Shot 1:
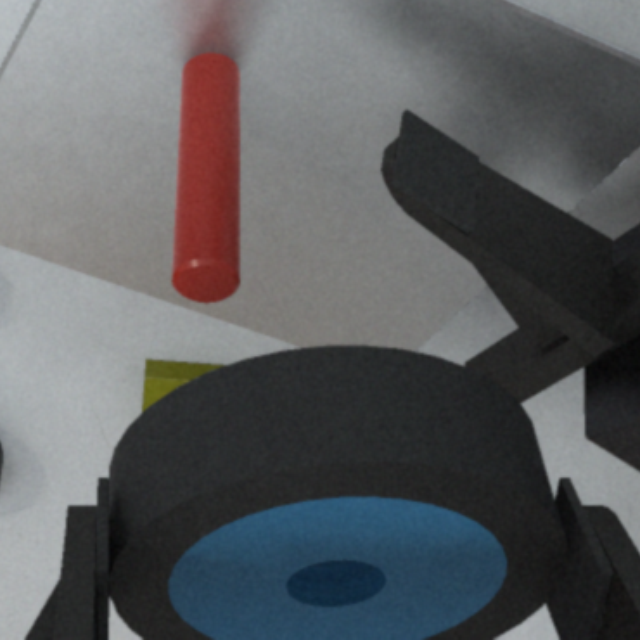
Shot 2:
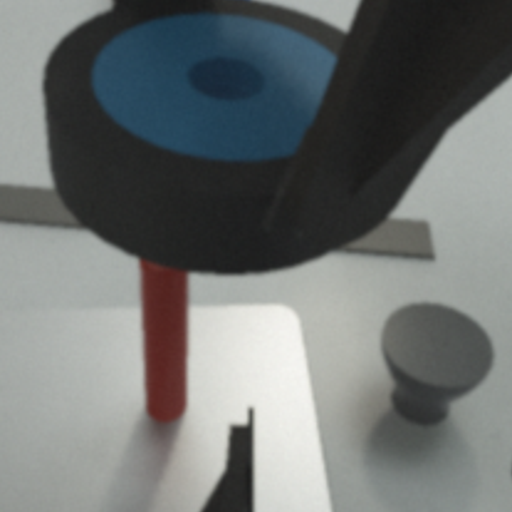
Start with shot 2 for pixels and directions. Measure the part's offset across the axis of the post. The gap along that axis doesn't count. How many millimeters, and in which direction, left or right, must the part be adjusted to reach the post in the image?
9.0 mm, left
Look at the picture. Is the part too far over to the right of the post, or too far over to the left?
right
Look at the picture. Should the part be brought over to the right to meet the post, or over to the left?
left
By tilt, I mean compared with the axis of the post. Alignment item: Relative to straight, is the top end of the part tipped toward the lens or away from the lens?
The top end is tipped 3.8° toward the lens.
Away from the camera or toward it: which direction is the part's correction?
Away from the camera.
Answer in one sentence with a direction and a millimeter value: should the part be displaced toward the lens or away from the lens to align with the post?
It should be displaced 11.2 mm away from the lens.
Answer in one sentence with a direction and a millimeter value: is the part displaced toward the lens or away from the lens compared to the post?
It is displaced 11.2 mm toward the lens.
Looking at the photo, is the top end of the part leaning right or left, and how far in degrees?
Right, 2.4°
